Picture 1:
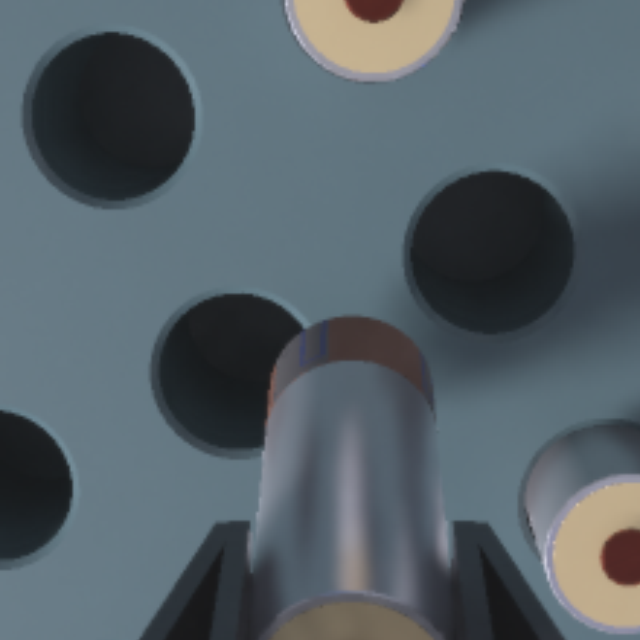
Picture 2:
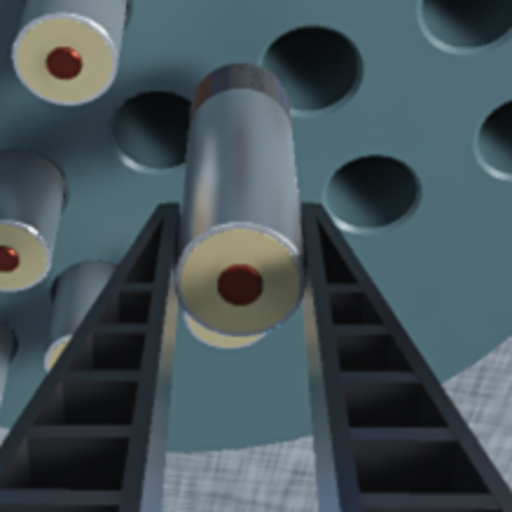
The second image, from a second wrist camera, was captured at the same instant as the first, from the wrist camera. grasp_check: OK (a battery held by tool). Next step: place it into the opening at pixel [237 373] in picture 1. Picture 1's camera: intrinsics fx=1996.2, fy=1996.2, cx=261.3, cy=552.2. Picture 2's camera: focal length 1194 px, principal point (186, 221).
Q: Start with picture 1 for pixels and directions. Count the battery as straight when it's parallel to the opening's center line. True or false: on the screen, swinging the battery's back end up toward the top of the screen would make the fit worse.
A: False
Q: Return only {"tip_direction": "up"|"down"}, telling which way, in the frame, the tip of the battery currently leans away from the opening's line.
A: {"tip_direction": "up"}
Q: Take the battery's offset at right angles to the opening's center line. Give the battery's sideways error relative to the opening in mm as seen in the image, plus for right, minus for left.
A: +13.5 mm
